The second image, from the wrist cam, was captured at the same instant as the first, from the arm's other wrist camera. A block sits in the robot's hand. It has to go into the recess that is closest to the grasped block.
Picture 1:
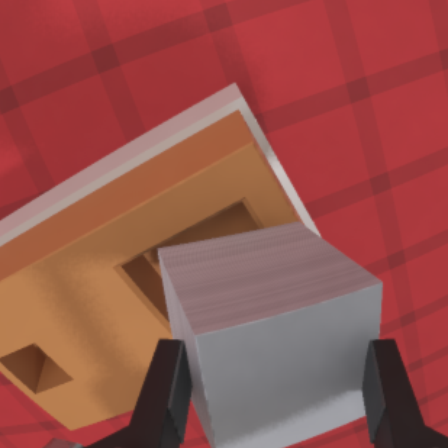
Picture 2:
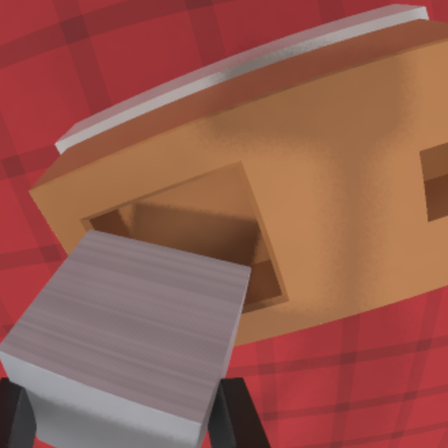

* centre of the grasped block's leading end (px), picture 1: [236, 298]
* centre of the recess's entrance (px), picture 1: [216, 287]
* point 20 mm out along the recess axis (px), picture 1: [221, 322]
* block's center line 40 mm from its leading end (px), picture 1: [286, 367]
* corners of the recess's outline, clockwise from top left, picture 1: [119, 269], [243, 203], [306, 300], [195, 354]
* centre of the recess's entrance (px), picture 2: [189, 261]
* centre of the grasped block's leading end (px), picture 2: [165, 305]
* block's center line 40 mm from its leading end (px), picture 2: [112, 410]
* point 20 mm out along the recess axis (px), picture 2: [185, 300]
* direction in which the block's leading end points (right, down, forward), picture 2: [0.40, -0.61, 0.68]
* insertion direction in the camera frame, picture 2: [0.19, -0.56, 0.81]
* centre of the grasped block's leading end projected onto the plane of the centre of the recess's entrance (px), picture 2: [170, 275]
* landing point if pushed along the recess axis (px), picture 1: [231, 272]
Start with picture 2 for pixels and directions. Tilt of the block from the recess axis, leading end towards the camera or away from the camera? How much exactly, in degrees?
towards, 7.4°
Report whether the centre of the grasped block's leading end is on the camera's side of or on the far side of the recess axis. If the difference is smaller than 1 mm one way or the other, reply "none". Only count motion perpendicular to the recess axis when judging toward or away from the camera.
far side
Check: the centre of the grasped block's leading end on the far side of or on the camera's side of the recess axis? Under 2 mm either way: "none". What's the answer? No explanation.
far side
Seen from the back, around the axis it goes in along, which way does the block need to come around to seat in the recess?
Counterclockwise
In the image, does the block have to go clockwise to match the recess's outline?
No.
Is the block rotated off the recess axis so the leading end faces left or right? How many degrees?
right, 12.4°
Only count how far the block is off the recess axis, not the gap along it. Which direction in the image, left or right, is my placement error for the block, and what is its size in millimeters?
Left, 6 mm
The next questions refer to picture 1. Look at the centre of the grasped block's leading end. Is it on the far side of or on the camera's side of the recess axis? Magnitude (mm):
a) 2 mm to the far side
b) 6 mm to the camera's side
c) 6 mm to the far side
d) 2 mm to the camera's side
b
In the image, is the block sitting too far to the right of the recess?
Yes
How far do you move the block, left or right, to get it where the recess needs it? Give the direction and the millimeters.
7 mm left
